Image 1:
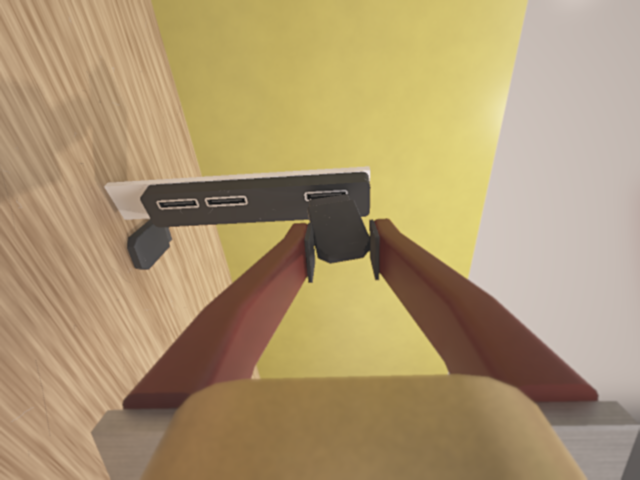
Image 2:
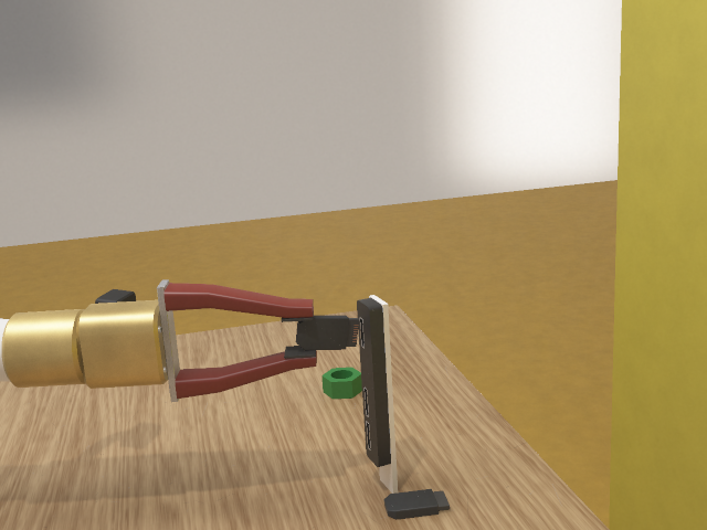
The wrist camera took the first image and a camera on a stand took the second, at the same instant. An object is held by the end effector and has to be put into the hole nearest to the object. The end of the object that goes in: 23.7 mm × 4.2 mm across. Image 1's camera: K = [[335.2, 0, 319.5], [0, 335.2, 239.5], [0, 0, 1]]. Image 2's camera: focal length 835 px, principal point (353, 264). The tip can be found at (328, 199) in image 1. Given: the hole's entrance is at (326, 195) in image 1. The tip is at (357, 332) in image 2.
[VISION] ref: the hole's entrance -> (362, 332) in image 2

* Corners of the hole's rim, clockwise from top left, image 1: (306, 193), (345, 191), (346, 197), (306, 199)
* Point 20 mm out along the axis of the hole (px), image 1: (326, 216)
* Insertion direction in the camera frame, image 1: [0.02, -0.68, 0.73]
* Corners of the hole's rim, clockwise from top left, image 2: (360, 318), (362, 319), (364, 347), (361, 345)
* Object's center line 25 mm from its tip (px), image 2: (328, 332)
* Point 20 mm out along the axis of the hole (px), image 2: (339, 337)
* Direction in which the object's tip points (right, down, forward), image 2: [0.93, 0.02, 0.37]
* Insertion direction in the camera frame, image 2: [0.92, -0.16, 0.35]
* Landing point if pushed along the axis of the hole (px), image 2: (362, 331)
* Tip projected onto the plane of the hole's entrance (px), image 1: (328, 195)

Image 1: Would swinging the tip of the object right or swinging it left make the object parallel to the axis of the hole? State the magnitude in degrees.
10° right

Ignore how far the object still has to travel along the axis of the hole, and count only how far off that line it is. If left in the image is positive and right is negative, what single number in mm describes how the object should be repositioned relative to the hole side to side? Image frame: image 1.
+1 mm

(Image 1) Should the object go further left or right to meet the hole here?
left

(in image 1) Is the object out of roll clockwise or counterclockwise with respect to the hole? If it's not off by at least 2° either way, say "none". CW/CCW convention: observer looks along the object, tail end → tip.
none

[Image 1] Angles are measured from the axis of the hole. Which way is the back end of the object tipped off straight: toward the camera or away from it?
The back end is tipped toward the camera.

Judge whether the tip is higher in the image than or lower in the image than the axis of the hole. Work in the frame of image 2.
Higher

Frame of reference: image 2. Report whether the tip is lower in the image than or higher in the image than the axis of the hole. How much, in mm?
1 mm higher

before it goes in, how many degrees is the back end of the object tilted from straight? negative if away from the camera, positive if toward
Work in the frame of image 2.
+2°

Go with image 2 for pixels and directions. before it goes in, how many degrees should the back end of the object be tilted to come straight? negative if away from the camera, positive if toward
-2°
